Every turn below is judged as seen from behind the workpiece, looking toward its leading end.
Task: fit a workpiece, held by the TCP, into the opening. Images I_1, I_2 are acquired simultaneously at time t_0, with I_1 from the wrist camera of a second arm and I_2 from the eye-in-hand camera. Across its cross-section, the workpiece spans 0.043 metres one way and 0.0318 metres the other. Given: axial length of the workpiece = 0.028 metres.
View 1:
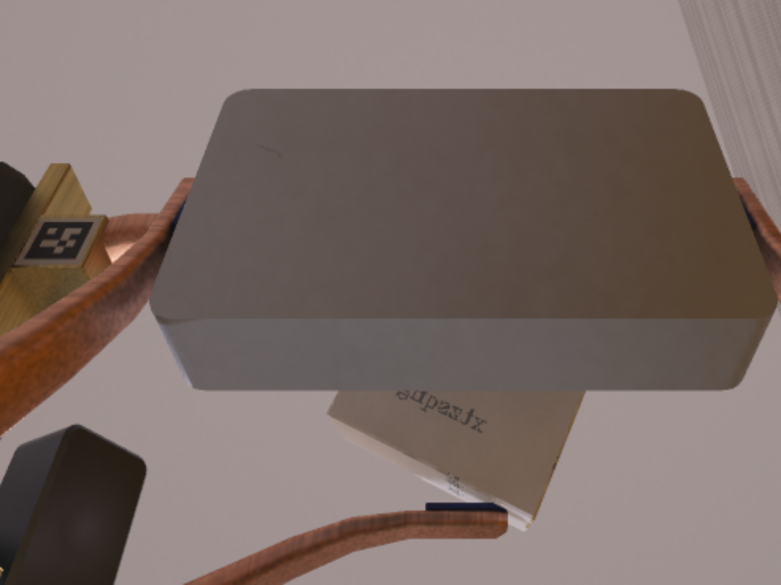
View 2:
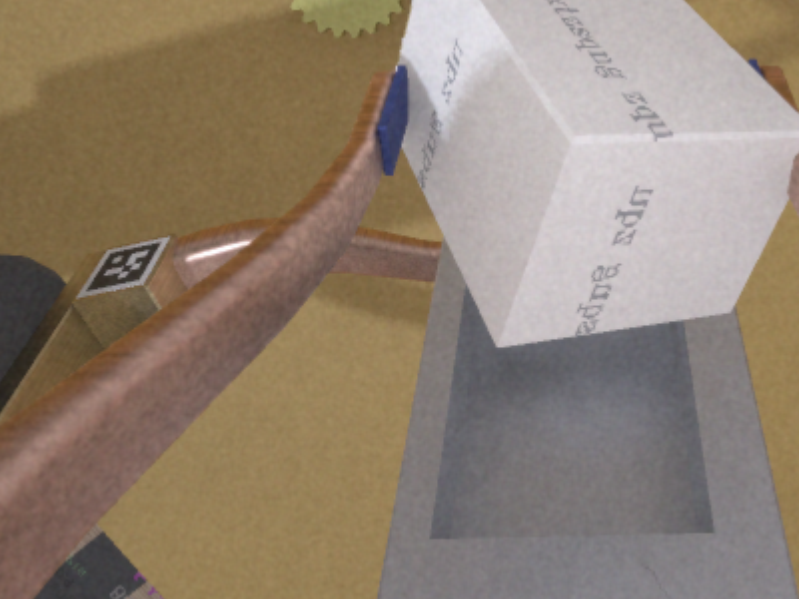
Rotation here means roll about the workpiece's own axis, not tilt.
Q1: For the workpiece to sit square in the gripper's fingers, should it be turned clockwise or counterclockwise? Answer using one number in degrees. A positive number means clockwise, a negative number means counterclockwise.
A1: 25.6

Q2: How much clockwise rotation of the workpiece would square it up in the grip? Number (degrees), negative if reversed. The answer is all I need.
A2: 25.6

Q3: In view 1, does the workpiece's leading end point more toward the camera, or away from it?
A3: toward
